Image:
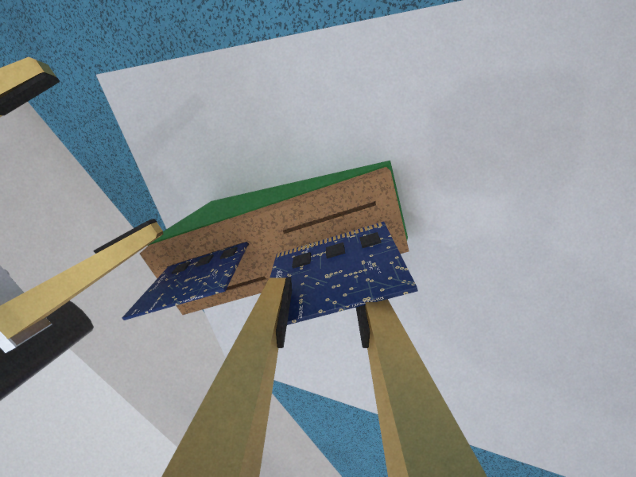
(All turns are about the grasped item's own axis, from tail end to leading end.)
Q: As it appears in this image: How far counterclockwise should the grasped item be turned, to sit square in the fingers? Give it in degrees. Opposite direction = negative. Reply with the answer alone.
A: -18
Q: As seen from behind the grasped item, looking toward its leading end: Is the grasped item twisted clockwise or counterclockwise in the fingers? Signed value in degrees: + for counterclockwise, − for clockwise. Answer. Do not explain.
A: 18
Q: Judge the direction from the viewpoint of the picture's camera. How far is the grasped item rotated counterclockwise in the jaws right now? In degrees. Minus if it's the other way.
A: 18
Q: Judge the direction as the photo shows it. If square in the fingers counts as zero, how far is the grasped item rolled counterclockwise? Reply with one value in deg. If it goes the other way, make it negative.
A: 18
